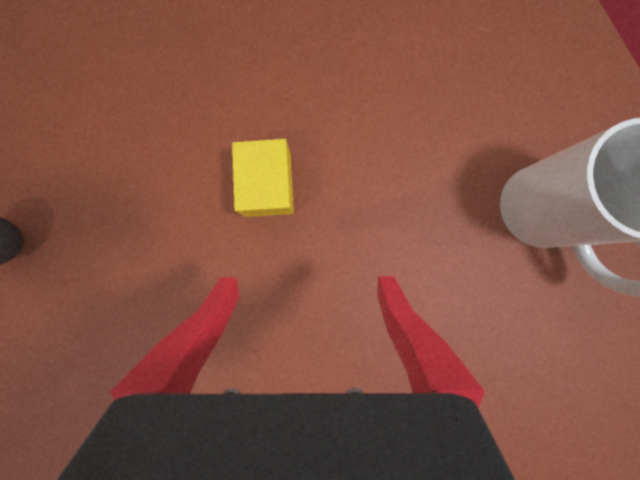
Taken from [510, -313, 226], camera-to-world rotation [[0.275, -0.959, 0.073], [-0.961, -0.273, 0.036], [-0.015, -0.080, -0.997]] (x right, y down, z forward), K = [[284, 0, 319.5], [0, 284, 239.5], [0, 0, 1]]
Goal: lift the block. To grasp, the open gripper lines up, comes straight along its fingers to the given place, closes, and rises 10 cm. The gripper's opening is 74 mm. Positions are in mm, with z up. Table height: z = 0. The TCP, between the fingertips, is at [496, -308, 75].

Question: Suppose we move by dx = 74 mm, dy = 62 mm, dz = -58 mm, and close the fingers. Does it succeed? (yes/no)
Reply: yes

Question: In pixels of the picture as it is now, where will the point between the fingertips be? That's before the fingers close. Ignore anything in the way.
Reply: [260, 163]

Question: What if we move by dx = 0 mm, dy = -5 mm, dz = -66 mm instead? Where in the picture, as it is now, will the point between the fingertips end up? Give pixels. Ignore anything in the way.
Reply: [318, 281]

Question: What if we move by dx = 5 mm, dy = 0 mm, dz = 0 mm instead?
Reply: [310, 276]

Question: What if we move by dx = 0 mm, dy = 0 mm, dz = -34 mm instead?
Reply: [310, 282]

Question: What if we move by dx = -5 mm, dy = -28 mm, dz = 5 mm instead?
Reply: [356, 312]

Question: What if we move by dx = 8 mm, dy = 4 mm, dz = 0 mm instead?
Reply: [304, 269]

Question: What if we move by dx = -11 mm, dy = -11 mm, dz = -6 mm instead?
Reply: [321, 309]

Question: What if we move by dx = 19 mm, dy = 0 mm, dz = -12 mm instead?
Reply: [318, 252]

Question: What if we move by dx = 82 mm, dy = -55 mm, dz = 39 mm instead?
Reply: [488, 137]
